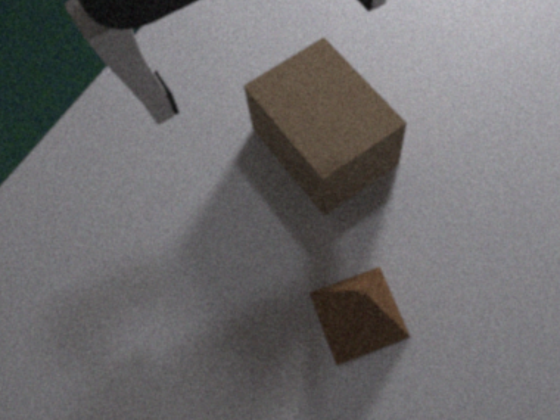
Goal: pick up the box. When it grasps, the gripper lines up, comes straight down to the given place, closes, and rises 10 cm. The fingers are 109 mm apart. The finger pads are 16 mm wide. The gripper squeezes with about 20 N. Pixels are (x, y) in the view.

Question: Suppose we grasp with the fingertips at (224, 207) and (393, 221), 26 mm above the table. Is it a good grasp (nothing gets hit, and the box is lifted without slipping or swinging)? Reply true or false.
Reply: false
